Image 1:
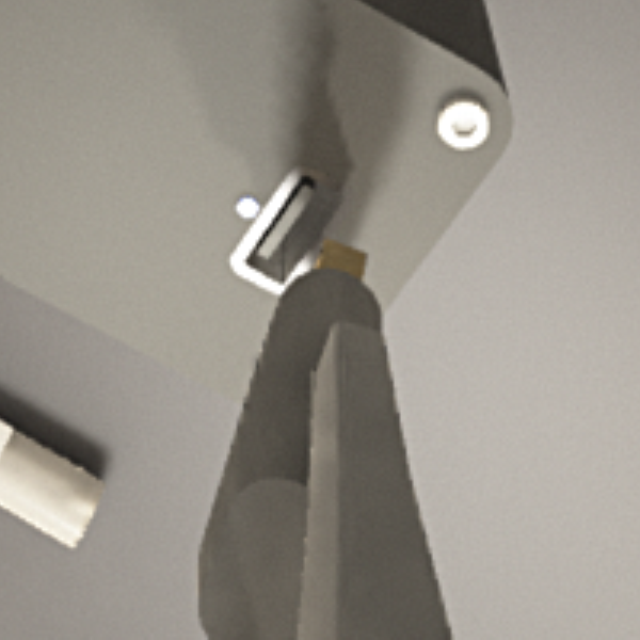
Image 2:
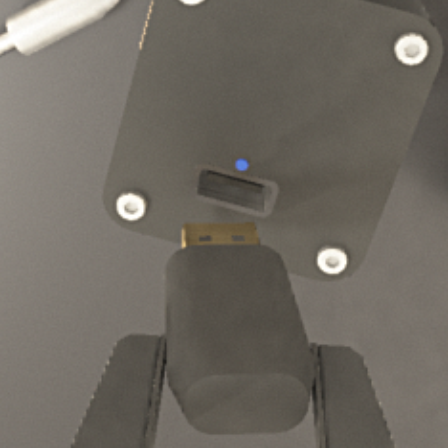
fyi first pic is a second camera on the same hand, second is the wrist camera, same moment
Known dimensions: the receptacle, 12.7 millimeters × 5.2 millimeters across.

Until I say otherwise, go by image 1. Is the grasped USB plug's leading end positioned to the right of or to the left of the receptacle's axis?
Right

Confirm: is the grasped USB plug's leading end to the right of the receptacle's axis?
Yes
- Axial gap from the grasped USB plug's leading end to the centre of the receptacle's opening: 6.5 mm
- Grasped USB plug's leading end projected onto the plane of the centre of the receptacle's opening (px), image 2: [220, 212]
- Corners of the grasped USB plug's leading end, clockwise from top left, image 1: [325, 236], [368, 252], [331, 357], [289, 341]

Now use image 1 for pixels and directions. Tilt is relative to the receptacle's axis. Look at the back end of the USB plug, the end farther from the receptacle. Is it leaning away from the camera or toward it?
Toward it

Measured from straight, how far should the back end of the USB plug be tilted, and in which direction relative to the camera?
9°, away from the camera
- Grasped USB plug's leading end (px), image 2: [218, 234]
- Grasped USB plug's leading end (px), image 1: [328, 297]

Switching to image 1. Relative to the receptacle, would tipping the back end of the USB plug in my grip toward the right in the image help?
Yes

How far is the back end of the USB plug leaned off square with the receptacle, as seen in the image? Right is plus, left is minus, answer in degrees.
-6°

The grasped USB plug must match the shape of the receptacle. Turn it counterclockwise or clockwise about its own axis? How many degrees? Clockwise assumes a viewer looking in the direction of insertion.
Clockwise, 14°

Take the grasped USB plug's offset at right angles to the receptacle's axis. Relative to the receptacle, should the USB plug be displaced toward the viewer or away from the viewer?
Toward the viewer
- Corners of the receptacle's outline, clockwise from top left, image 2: [201, 168], [273, 187], [264, 212], [194, 193]
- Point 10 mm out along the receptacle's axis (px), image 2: [231, 224]
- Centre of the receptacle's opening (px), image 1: [293, 230]
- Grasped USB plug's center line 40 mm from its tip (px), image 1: [270, 553]
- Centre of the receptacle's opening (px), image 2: [233, 190]
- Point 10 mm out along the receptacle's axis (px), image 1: [290, 288]
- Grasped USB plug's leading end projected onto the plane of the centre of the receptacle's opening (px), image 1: [328, 259]

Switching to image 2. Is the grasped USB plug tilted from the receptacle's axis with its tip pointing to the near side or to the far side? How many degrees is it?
Far side, 8°

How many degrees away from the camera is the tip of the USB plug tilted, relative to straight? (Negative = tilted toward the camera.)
8°

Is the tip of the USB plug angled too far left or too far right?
Too far left

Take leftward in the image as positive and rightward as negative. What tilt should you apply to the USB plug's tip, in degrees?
-7°
